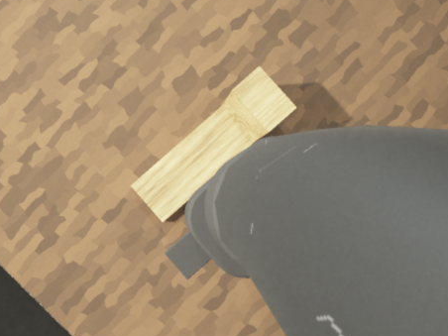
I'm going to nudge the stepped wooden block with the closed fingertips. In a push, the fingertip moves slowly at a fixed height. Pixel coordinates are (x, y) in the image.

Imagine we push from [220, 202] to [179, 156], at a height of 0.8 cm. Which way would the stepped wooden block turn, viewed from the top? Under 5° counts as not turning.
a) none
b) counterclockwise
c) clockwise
c
